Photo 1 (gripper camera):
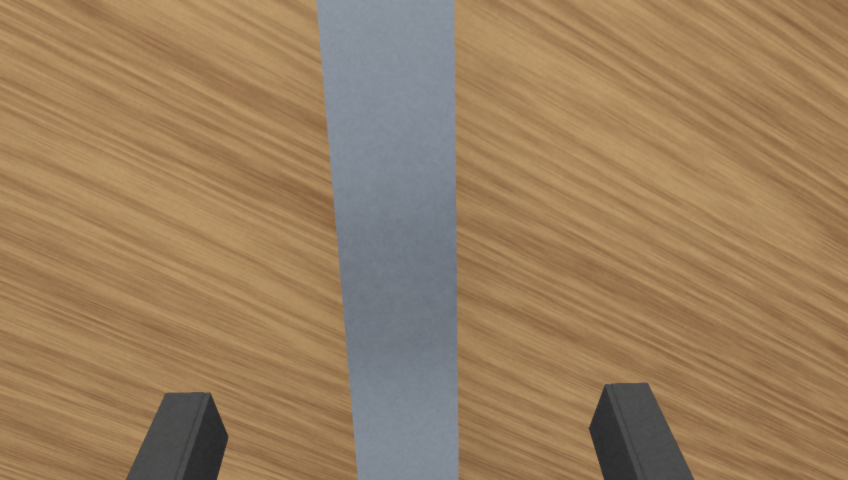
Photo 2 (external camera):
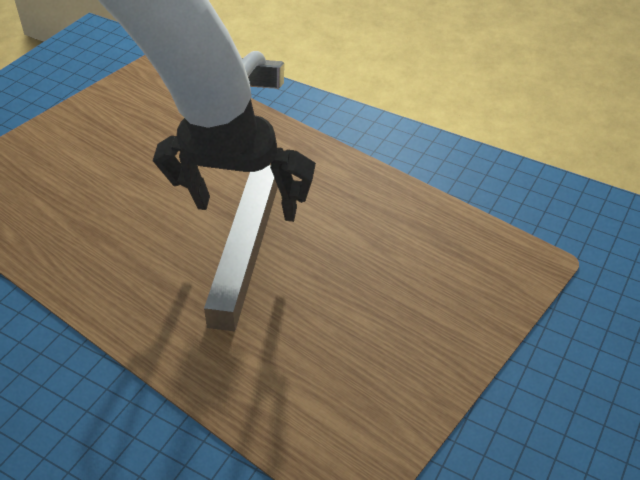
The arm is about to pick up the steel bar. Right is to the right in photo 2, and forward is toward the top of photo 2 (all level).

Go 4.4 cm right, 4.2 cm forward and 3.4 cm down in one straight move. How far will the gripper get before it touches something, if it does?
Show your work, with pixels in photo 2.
Path of the gripper's tip: [247, 208] to [292, 205]
Height above the table: 5.0 cm to 1.6 cm
After 4.8 cm, a finger hits the steel bar at [242, 195].
Answer: About 4.8 cm
